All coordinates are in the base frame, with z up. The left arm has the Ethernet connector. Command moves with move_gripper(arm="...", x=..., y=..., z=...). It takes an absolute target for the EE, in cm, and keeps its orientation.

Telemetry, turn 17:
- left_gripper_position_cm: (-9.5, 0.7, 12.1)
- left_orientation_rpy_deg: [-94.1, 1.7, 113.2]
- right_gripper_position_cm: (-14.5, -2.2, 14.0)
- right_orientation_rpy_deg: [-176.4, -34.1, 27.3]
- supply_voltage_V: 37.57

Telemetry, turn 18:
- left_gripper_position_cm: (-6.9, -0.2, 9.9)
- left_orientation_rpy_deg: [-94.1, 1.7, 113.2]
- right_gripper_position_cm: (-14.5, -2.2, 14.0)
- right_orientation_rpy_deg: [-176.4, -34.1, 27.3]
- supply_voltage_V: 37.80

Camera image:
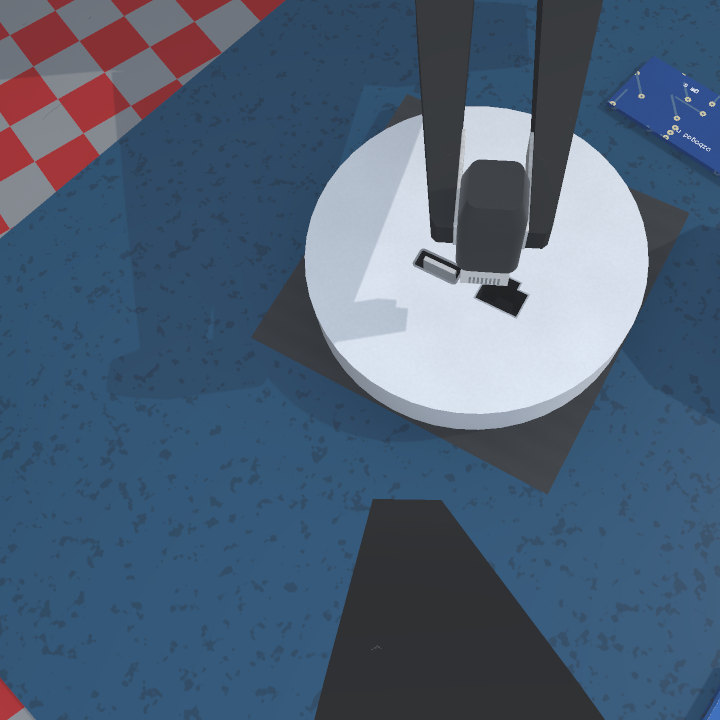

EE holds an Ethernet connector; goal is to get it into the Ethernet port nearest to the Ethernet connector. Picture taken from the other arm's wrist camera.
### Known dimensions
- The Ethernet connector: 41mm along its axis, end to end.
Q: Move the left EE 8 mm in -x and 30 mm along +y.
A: move_gripper(arm="left", x=-7.7, y=2.8, z=9.9)
